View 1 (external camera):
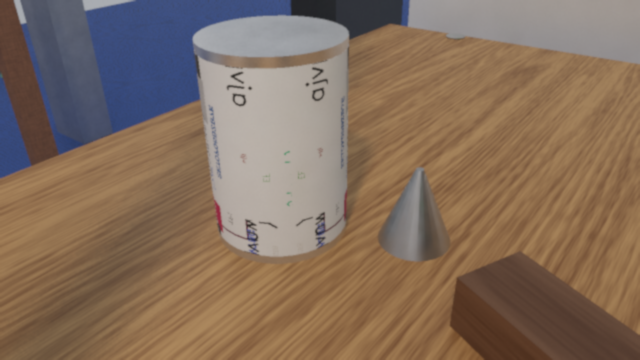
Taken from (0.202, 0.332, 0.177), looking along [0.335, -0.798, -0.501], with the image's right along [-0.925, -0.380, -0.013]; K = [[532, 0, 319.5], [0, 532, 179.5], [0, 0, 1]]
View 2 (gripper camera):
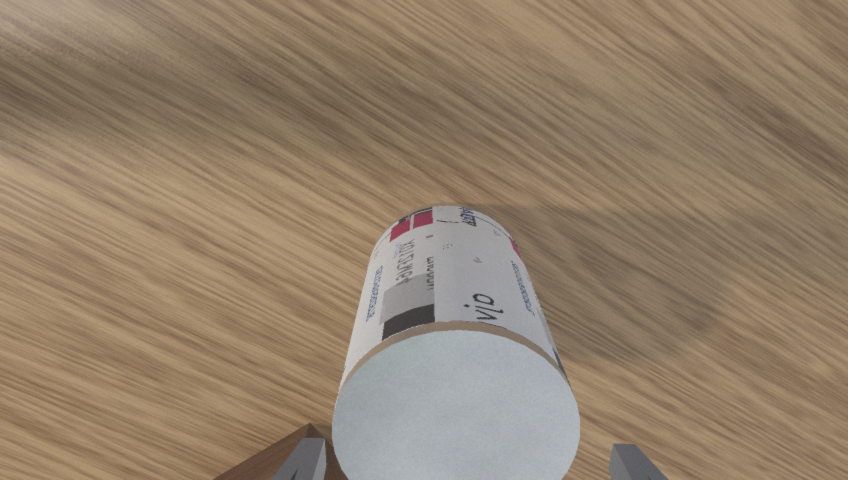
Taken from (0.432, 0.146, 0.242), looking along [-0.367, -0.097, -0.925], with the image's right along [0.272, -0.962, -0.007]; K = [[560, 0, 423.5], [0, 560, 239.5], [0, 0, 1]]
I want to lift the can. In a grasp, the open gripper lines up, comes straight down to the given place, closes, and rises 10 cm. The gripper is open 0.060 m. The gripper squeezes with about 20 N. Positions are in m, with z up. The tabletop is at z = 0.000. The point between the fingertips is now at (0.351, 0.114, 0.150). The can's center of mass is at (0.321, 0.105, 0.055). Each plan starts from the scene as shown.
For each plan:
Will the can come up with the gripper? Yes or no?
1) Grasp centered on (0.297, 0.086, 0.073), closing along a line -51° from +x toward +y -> No
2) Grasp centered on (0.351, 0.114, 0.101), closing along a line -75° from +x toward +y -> No
